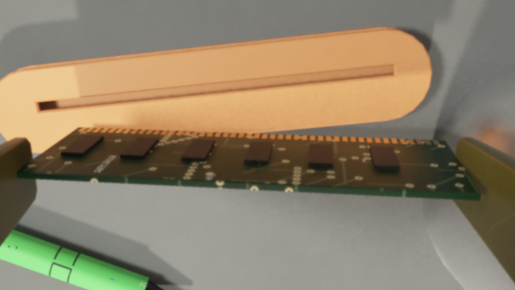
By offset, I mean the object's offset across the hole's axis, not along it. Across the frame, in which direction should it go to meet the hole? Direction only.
left
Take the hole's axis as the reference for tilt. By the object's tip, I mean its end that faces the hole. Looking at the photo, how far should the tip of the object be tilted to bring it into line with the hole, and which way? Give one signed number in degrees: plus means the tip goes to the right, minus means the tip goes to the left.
-4°
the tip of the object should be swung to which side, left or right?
left
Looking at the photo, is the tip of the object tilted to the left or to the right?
To the right.
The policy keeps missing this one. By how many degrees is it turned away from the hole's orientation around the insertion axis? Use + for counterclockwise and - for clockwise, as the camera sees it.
-7°
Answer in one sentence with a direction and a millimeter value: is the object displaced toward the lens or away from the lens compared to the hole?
It is displaced 7 mm away from the lens.
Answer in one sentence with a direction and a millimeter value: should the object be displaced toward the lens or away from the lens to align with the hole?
It should be displaced 7 mm toward the lens.
